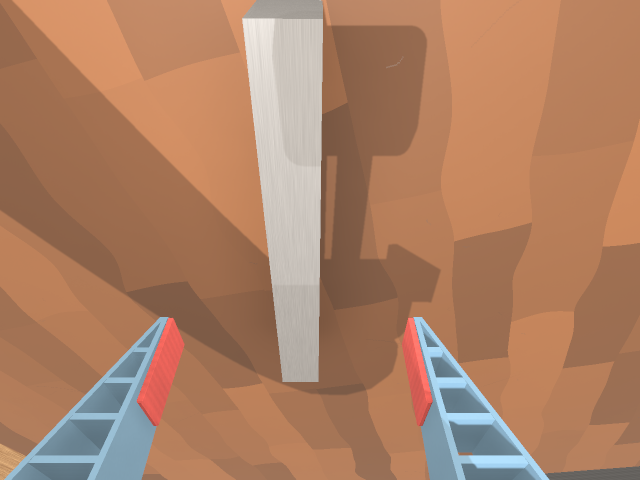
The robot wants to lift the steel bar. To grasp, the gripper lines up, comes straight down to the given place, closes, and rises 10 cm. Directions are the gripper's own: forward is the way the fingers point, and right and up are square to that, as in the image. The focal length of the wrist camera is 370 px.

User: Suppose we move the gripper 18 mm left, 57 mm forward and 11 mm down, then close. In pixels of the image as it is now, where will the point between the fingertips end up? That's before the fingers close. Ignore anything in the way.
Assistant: [262, 244]

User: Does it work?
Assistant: Yes.

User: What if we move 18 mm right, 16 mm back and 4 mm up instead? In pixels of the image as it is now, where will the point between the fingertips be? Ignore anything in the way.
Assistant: [350, 368]

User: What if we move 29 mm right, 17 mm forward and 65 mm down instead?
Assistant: [360, 382]

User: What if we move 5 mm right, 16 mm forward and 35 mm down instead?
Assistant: [311, 348]

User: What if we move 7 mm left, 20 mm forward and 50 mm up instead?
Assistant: [264, 168]
